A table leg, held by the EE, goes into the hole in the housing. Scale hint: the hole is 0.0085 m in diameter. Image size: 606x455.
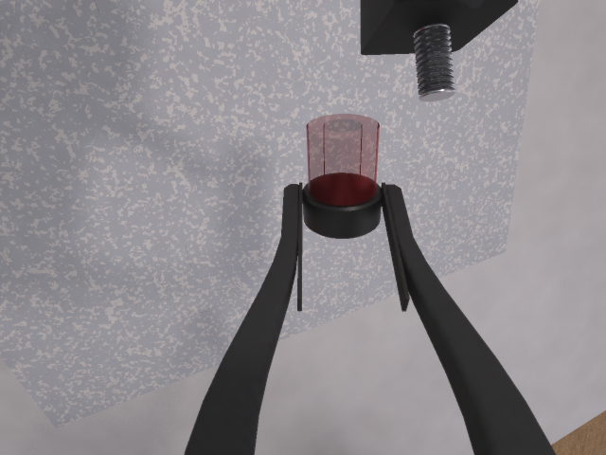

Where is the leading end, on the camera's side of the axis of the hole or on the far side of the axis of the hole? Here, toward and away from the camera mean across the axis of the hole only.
Far side

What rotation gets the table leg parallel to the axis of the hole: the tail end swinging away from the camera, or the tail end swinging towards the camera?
Towards

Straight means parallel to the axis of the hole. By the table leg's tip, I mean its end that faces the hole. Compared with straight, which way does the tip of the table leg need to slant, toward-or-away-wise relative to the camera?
Away from the camera

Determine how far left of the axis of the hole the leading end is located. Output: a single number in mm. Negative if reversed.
-20

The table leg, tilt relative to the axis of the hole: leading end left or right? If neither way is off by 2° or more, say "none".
Right

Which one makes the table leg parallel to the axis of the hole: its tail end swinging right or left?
Right

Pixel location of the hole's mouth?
(342, 125)

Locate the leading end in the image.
(436, 97)

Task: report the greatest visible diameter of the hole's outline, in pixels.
39

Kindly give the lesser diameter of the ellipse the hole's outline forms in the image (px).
13

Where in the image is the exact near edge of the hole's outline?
(340, 132)

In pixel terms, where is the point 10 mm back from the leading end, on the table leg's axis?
(432, 51)

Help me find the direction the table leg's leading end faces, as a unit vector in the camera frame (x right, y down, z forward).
[0.09, 1.00, 0.01]

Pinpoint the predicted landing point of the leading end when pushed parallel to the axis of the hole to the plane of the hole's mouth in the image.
(434, 116)

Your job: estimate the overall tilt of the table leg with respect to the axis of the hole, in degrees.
32
